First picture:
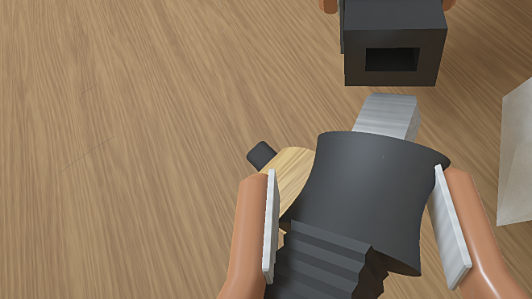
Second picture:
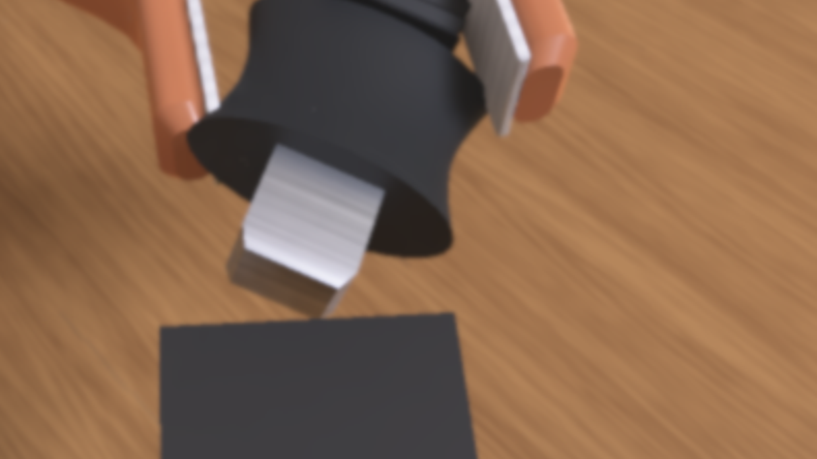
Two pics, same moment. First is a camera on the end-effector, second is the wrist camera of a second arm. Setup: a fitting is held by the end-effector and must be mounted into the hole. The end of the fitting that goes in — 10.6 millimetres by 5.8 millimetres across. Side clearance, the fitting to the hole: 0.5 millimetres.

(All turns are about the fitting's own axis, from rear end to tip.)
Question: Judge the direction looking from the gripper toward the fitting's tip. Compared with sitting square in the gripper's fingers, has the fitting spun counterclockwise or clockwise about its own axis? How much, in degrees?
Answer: 21 degrees counterclockwise
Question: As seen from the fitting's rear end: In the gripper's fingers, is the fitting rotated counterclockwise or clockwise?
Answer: counterclockwise
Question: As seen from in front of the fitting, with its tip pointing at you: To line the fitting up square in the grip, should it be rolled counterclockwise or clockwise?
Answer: counterclockwise
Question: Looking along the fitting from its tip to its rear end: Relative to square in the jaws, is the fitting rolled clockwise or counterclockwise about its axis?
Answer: clockwise
